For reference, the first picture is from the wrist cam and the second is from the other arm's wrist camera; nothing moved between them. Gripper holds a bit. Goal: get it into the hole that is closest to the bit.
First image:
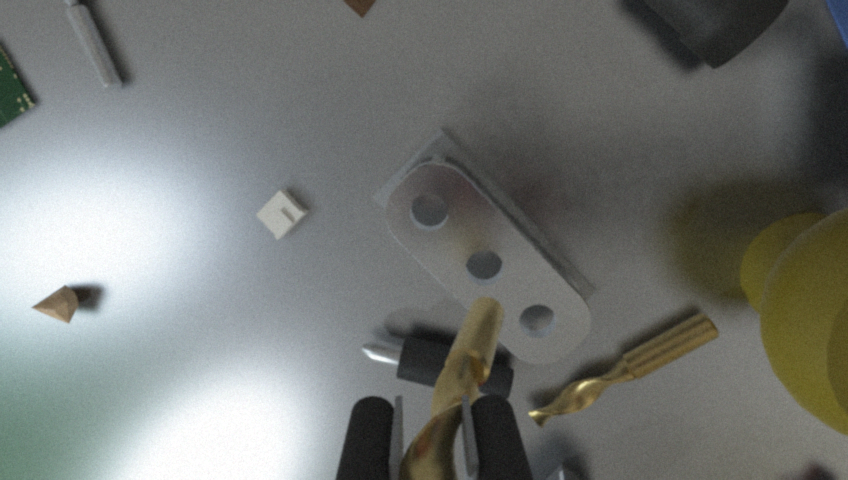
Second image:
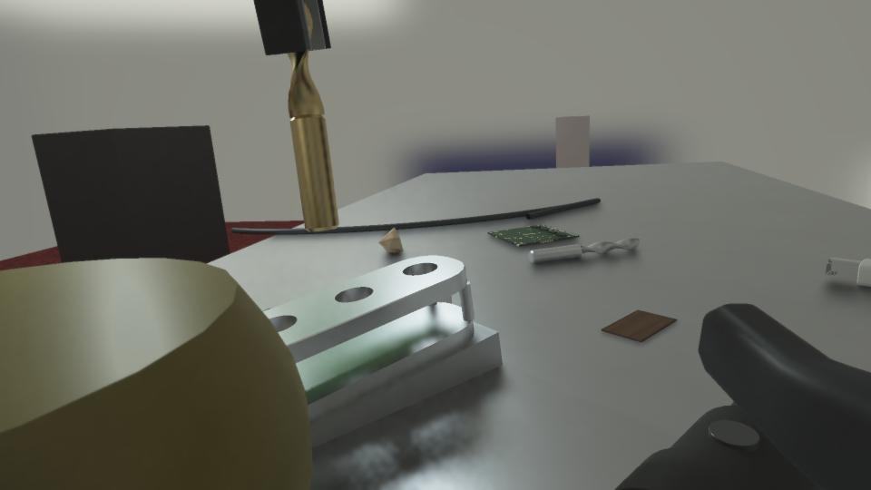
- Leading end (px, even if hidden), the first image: (487, 312)
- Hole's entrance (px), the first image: (484, 268)
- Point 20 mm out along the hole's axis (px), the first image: (486, 286)
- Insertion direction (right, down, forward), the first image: [0.08, -0.29, 0.96]
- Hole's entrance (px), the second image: (354, 294)
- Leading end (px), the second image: (322, 229)
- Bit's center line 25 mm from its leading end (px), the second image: (313, 162)
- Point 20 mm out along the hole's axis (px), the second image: (343, 245)
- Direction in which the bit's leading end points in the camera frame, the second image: [0.11, 0.99, 0.12]
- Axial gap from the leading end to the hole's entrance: 27 mm
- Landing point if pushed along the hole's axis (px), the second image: (337, 296)
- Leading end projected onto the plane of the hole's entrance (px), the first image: (484, 284)
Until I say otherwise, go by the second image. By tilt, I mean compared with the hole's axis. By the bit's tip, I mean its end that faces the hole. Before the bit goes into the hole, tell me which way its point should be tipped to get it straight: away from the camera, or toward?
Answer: Away
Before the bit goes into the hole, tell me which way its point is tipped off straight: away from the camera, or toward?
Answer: Toward
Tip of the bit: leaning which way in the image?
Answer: Left
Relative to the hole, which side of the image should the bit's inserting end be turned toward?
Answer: Right
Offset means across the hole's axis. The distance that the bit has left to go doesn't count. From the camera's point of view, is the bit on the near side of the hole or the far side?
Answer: The far side.
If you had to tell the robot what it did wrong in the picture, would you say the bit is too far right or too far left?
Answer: I'd say it's too far left.
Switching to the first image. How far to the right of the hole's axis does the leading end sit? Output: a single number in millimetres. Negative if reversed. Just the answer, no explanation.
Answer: -1
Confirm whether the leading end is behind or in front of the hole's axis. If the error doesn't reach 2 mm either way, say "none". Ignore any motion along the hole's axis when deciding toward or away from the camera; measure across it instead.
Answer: Behind
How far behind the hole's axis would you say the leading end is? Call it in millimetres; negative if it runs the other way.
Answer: +7
